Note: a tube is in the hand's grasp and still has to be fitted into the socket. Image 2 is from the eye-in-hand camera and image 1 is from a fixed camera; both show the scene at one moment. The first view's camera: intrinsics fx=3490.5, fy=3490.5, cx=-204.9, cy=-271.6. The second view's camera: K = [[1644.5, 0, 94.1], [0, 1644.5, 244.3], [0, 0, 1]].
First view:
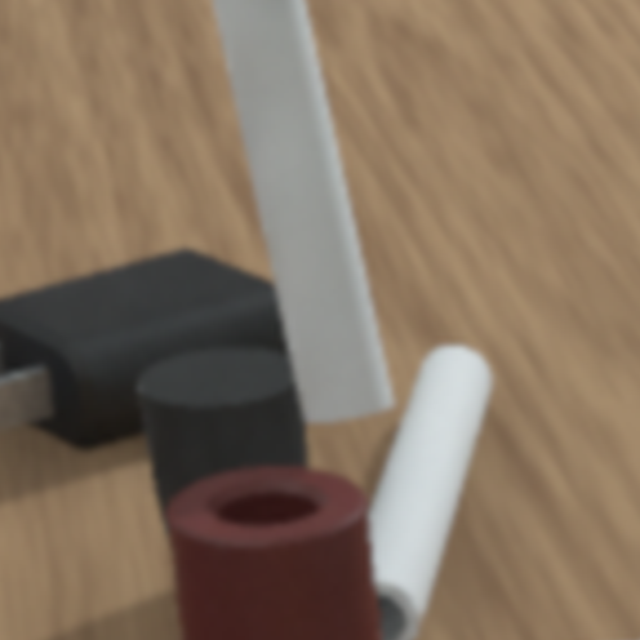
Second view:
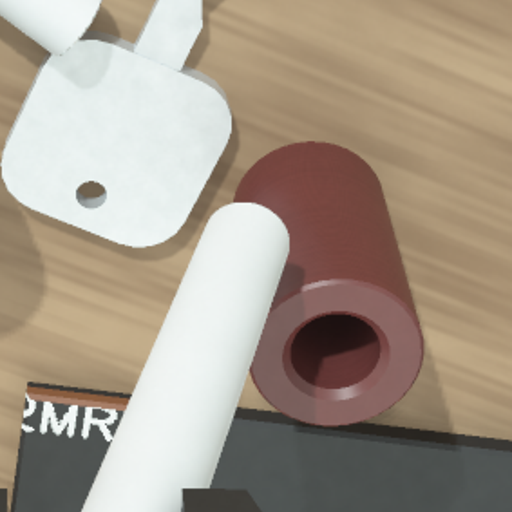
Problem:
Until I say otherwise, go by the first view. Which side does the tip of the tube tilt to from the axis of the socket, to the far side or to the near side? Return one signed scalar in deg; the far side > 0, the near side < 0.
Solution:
-12

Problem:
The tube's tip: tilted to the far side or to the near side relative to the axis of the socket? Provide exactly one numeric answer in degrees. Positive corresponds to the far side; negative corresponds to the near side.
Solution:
-12

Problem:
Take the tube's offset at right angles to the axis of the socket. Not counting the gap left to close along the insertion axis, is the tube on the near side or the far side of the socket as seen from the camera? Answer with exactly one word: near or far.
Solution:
far

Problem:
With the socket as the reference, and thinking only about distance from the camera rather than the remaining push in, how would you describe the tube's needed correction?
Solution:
Closer to the camera
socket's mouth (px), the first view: (266, 502)
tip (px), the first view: (349, 412)
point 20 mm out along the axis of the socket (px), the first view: (246, 306)
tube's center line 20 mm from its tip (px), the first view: (306, 218)
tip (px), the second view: (246, 240)
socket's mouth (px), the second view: (336, 356)
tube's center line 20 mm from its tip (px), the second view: (207, 341)
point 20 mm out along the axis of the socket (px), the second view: (357, 467)
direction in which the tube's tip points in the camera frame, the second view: [0.26, -0.48, 0.84]
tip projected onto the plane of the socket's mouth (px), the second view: (245, 230)
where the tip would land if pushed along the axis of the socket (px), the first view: (351, 433)

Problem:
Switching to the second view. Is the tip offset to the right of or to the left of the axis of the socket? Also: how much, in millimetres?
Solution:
left, 7.5 mm

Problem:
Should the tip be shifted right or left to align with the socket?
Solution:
right
